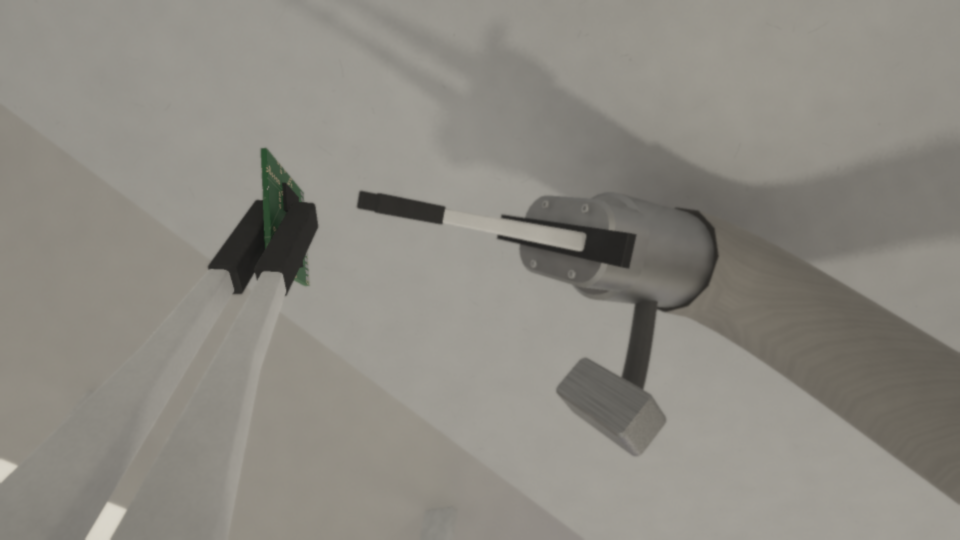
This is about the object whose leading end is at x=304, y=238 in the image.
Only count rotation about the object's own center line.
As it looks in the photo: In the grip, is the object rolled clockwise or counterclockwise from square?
Counterclockwise
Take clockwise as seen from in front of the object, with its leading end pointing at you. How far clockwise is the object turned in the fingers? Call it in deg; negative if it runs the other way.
9
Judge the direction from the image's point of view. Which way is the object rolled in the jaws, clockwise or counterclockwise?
Counterclockwise
